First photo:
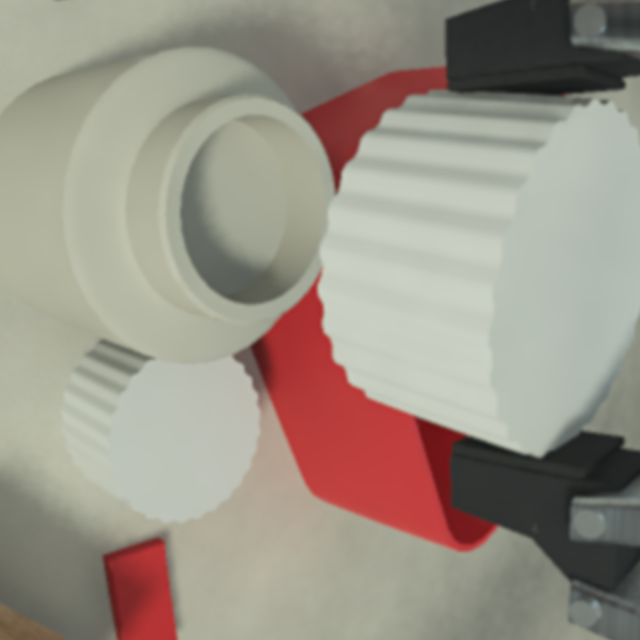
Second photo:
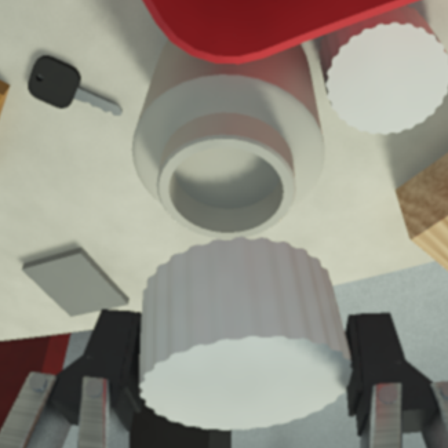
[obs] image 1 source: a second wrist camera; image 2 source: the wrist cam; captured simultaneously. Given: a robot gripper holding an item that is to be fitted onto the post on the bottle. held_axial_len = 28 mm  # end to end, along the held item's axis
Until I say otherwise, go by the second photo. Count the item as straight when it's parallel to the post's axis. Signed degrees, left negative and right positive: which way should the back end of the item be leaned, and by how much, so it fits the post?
-5°
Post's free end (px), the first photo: [258, 210]
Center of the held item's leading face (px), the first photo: [433, 250]
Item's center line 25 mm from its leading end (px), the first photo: [566, 277]
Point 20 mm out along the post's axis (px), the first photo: [327, 214]
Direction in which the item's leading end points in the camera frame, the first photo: [-0.79, -0.11, 0.60]
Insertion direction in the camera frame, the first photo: [-0.80, -0.01, 0.60]
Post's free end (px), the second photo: [226, 193]
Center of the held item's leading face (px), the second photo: [238, 300]
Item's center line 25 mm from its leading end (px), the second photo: [246, 379]
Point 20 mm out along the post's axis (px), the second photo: [223, 236]
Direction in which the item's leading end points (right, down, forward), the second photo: [-0.13, -0.63, 0.77]
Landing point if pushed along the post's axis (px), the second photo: [240, 193]
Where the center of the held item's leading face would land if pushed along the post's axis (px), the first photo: [257, 233]
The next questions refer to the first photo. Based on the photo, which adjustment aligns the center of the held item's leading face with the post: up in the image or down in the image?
Up
